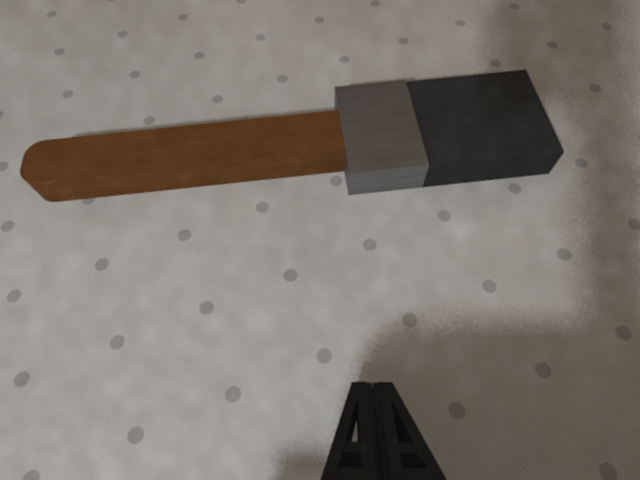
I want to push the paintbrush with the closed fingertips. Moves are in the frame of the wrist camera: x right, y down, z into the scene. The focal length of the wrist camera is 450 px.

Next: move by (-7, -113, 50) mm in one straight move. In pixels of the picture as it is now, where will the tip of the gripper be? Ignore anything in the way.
(338, 48)

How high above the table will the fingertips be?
14 mm

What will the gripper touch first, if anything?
The paintbrush

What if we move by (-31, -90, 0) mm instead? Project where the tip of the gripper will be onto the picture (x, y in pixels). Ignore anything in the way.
(256, 58)

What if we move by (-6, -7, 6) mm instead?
(347, 359)

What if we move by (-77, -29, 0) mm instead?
(86, 283)

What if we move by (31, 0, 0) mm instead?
(487, 391)
